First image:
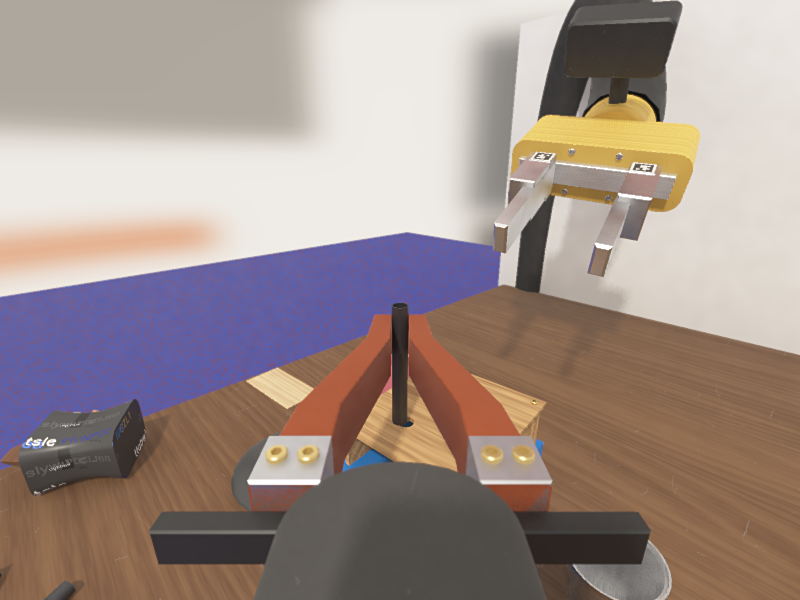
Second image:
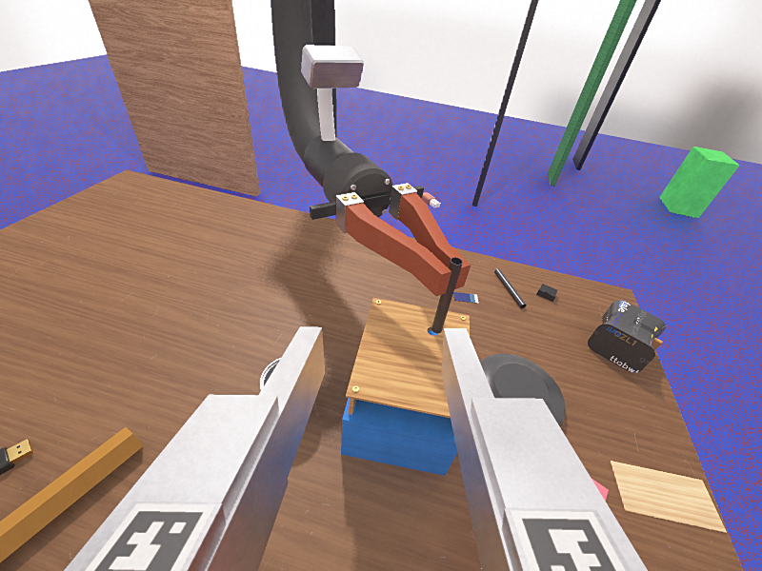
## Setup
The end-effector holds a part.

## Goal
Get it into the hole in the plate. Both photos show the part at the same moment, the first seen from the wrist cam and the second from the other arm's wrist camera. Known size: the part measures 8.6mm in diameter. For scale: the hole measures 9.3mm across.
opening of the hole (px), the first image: (405, 422)
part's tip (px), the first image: (399, 420)
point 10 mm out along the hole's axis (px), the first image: (406, 407)
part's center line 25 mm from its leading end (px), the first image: (399, 382)
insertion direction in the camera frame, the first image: [0.00, 0.94, 0.33]
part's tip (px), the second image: (436, 329)
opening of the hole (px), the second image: (432, 331)
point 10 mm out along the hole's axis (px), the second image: (435, 322)
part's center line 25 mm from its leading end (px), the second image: (443, 307)
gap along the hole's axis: 0.7 mm
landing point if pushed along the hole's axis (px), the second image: (436, 329)
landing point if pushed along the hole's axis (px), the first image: (399, 421)
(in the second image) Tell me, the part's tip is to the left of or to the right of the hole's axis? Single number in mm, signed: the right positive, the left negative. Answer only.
2.5
